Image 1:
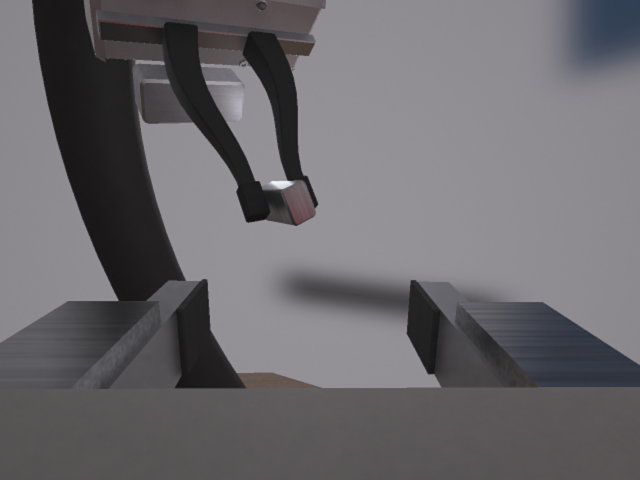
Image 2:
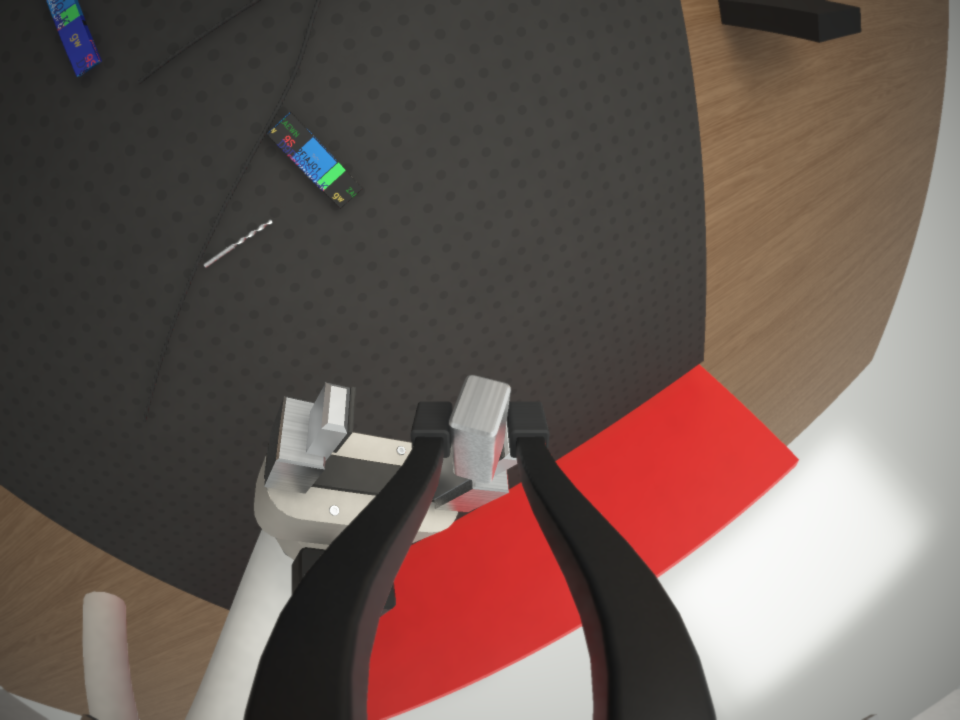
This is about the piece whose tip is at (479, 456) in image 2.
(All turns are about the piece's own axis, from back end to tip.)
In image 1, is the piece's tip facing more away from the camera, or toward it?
Toward

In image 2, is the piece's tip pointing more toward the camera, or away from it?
Away

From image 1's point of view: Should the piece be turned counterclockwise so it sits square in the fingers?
No
